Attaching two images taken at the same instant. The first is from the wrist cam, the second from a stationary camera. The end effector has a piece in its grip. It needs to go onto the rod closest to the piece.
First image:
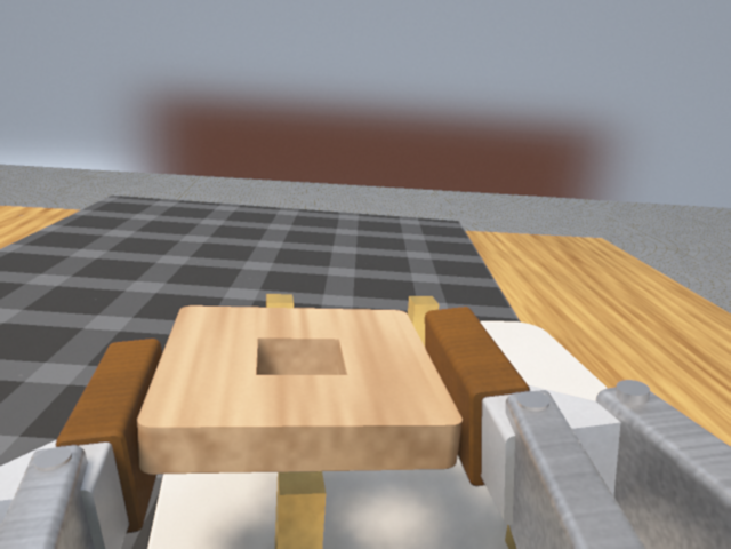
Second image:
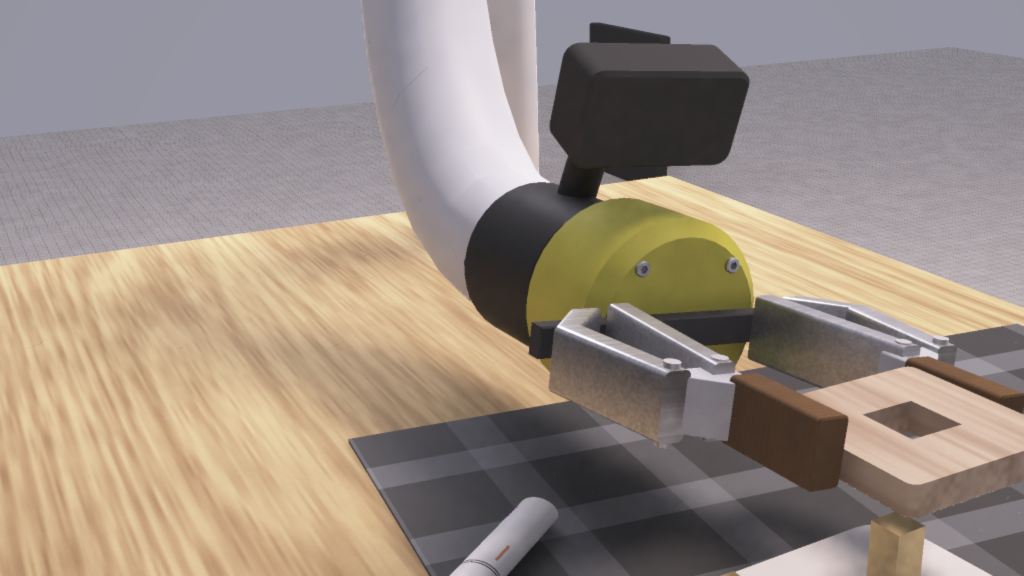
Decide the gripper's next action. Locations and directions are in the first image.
It's lined up and straight, so push it straight on.
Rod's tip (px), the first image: [301, 479]
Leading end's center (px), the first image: [298, 394]
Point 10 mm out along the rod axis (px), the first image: [303, 437]
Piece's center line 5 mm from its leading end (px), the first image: [299, 371]
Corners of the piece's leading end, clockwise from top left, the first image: [181, 340], [401, 343], [460, 470], [136, 475]
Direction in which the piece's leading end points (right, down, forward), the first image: [-0.07, 0.95, 0.30]
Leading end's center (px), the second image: [908, 450]
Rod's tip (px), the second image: [898, 523]
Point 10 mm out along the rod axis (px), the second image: [901, 487]
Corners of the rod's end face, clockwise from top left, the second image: [871, 520], [897, 510], [925, 525], [899, 536]
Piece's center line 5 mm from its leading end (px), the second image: [910, 432]
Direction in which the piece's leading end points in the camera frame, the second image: [0.01, 0.95, 0.32]
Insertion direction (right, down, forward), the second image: [0.01, 0.95, 0.32]
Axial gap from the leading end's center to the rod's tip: 19.7 mm
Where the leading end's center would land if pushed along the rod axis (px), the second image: [901, 521]
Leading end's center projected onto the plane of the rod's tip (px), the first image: [294, 480]

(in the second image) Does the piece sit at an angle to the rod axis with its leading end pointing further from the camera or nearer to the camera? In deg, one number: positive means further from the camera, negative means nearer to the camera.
0.0
